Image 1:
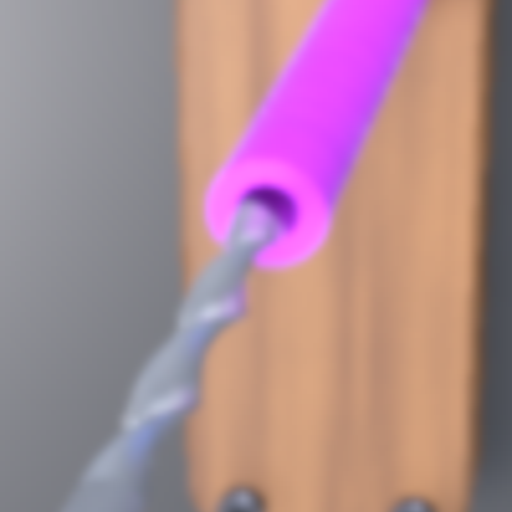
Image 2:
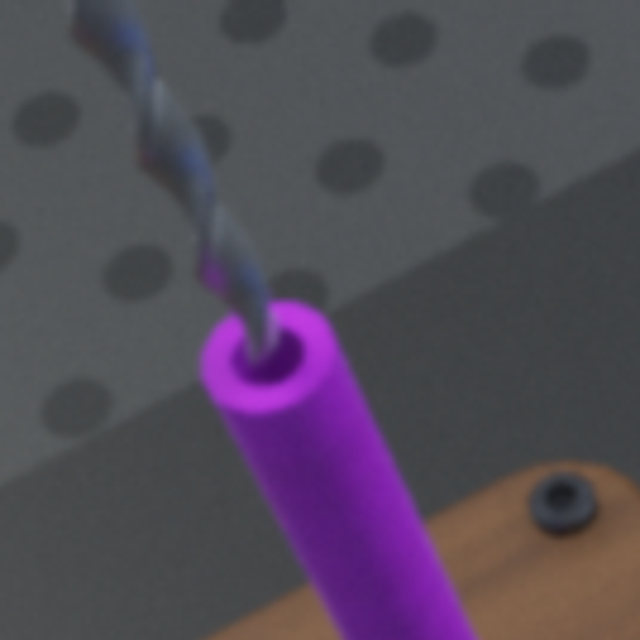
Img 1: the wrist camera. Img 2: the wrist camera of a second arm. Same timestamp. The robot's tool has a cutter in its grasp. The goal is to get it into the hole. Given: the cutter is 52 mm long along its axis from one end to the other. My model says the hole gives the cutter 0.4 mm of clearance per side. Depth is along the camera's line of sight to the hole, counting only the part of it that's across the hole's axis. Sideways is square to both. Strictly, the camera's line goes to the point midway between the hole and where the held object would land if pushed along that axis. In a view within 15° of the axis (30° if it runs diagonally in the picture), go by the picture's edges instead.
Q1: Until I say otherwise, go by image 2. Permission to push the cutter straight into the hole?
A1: Yes. It's lined up and straight, so slide it straight in.
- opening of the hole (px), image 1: (267, 213)
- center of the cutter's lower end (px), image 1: (261, 220)
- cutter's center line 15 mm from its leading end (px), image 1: (192, 350)
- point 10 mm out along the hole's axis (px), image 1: (224, 292)
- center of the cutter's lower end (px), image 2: (262, 338)
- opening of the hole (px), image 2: (267, 356)
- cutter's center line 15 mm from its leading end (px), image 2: (170, 153)
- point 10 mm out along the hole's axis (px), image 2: (208, 238)
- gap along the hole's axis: 1.5 mm
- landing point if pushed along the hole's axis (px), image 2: (271, 354)
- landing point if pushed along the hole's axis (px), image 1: (267, 210)
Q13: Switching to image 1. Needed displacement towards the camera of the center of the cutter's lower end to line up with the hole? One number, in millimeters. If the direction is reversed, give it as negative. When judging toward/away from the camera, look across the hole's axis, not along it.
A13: -0.2
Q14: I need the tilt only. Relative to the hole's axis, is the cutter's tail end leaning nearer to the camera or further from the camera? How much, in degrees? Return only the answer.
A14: 0 degrees
